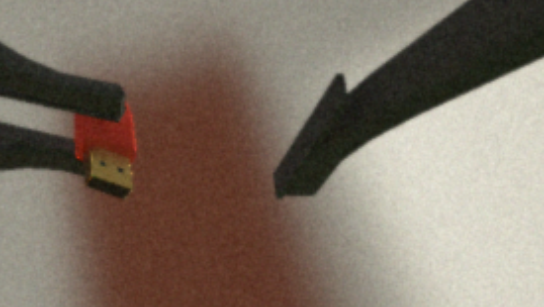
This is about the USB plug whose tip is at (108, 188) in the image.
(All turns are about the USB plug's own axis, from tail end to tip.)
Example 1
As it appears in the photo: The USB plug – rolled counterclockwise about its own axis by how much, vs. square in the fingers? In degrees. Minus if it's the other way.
-29.1

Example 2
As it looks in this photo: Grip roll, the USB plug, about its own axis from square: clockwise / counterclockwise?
clockwise
